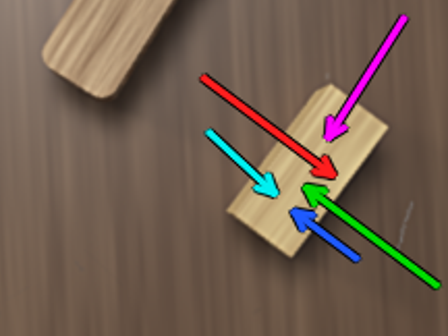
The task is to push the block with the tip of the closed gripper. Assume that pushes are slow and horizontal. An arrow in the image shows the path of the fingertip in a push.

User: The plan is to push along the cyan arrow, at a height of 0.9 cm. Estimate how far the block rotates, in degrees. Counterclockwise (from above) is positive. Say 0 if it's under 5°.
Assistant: 30
